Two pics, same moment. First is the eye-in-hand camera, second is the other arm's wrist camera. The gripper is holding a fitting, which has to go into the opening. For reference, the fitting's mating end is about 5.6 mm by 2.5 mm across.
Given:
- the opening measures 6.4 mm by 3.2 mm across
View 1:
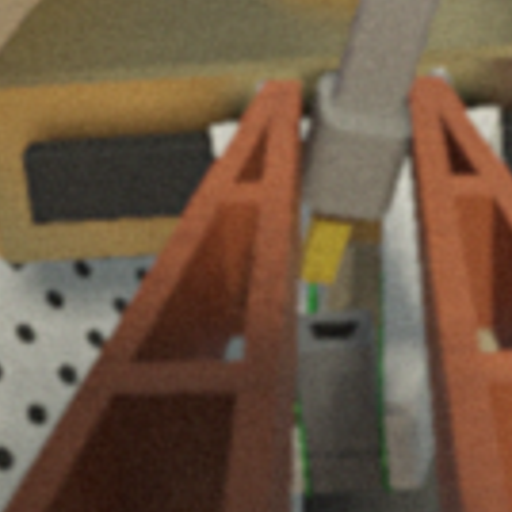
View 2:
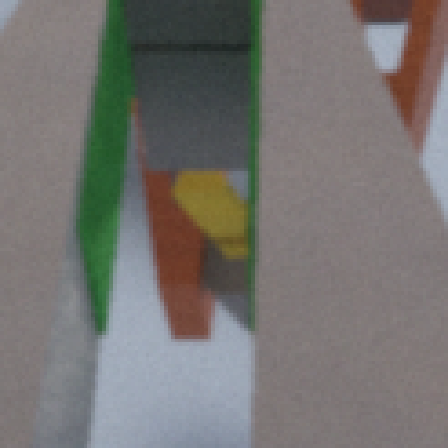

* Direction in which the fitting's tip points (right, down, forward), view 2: [-0.33, -0.56, -0.76]

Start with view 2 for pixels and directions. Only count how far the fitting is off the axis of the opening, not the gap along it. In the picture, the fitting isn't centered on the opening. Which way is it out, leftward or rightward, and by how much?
Leftward, 0.8 mm

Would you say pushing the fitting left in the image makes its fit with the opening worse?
Yes
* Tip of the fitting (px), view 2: (198, 181)
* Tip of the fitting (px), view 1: (316, 275)
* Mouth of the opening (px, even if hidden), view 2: (203, 138)

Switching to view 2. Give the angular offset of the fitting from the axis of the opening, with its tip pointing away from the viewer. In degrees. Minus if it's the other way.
-5

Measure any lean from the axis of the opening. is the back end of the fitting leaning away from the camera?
yes
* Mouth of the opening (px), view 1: (333, 330)
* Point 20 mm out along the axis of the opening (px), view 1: (319, 200)
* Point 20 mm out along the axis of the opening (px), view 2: (212, 255)
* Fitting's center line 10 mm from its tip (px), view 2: (234, 224)
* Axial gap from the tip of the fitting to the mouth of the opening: 10.8 mm
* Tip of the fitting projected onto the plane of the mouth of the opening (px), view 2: (192, 114)
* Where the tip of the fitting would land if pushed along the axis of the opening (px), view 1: (324, 345)
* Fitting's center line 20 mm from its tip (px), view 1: (352, 155)

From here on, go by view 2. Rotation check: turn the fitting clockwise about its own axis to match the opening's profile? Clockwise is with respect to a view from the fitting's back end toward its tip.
Yes

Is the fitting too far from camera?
Yes

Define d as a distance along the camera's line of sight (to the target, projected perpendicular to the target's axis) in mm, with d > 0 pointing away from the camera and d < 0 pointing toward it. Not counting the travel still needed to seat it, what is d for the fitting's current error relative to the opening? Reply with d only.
2.8

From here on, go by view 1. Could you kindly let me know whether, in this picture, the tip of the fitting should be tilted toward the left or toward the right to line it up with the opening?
The tip should be tilted toward the right.

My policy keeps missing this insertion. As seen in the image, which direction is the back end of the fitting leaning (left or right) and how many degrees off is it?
Right, 18 degrees
